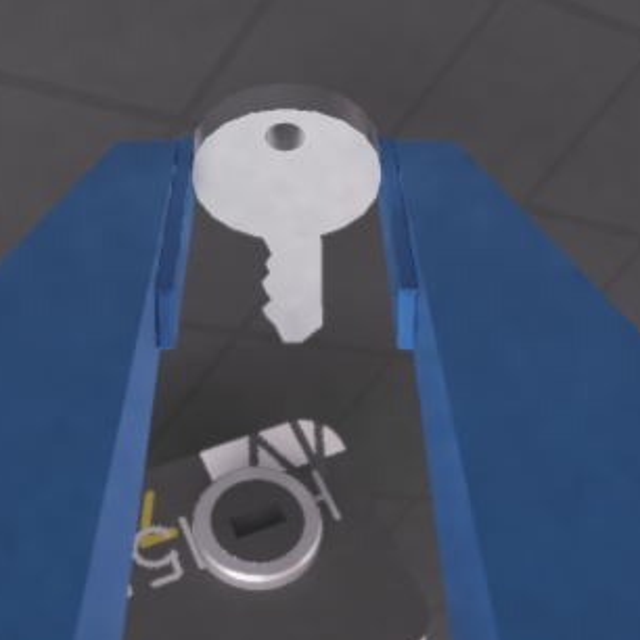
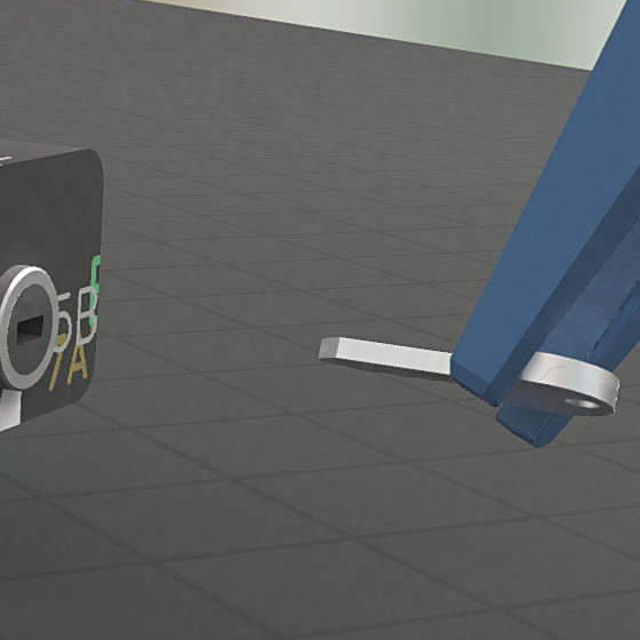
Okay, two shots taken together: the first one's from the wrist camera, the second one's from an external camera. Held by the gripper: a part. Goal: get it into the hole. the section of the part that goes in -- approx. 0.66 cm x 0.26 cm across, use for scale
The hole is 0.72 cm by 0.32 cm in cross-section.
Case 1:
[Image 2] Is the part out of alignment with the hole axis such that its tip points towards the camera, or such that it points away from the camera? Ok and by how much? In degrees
towards, 4°
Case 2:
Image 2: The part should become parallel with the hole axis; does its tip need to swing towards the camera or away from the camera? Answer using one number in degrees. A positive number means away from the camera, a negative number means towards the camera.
4
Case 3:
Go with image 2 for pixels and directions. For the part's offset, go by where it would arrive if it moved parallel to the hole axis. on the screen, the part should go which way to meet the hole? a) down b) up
a
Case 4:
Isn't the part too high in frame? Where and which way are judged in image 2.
Yes
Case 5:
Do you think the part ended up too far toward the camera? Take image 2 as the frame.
Yes
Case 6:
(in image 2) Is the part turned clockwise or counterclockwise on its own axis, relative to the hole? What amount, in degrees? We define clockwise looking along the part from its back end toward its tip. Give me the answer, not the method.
clockwise, 23°
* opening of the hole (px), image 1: (257, 520)
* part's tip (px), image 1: (292, 332)
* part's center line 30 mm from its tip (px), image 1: (285, 148)
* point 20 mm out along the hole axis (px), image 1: (263, 432)
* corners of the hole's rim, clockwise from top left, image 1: (228, 519), (277, 501), (287, 521), (237, 539)
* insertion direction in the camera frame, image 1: [-0.05, 0.75, 0.66]
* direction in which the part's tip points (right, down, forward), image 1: [0.02, 0.74, 0.67]
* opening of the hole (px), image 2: (29, 329)
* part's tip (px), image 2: (322, 349)
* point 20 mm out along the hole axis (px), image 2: (160, 350)
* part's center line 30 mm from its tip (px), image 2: (556, 384)
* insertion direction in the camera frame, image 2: [-0.87, -0.13, 0.47]
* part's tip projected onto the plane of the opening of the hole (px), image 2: (26, 305)
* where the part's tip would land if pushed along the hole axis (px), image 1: (276, 539)
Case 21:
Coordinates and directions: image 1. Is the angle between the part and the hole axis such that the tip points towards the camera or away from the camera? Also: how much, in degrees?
away, 1°
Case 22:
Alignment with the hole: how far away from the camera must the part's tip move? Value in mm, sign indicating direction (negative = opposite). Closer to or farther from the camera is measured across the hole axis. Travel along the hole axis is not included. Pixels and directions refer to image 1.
2.7
